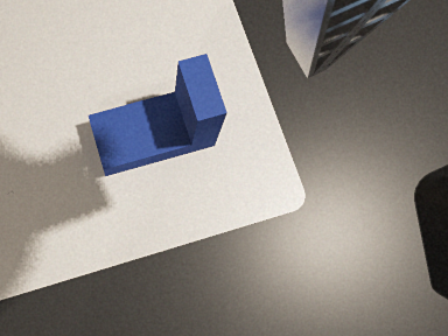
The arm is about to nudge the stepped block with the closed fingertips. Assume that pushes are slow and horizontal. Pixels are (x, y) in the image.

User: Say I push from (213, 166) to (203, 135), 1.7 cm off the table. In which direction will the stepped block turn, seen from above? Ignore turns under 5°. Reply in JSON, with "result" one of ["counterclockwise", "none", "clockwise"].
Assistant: {"result": "counterclockwise"}
